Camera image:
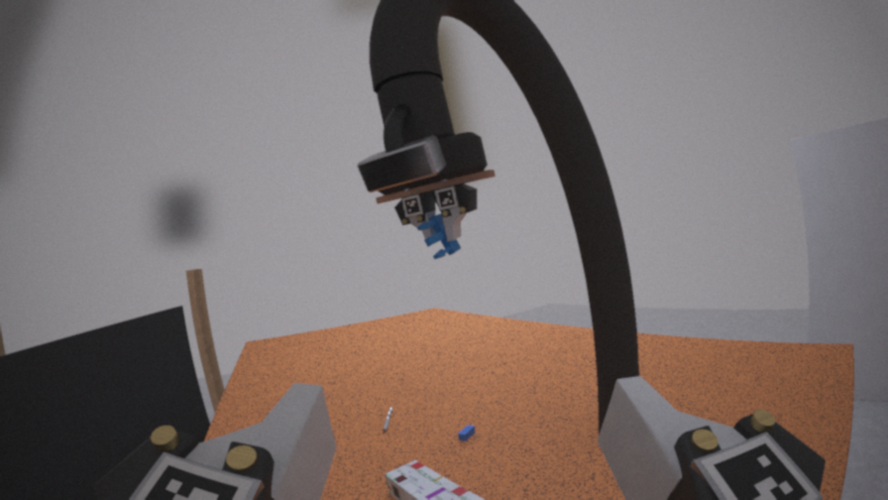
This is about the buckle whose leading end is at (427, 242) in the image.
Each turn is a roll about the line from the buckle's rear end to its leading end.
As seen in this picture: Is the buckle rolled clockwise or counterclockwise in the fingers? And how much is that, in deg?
Counterclockwise, 18°

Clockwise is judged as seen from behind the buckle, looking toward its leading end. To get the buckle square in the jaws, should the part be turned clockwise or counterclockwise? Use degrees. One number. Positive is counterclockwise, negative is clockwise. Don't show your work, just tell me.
18

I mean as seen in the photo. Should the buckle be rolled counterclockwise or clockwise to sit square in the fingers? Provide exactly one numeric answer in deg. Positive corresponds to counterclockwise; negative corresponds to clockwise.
-18

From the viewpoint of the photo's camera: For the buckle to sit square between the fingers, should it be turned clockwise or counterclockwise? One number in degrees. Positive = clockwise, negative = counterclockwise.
18

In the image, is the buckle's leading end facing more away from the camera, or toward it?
Toward
